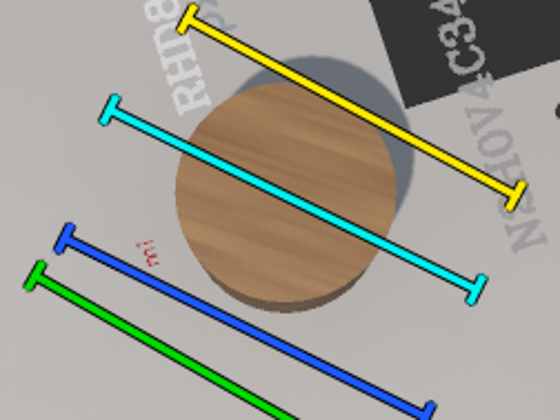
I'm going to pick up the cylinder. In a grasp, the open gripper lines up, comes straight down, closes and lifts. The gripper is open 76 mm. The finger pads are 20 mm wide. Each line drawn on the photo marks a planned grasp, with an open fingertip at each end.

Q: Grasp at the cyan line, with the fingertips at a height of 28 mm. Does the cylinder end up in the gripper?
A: Yes
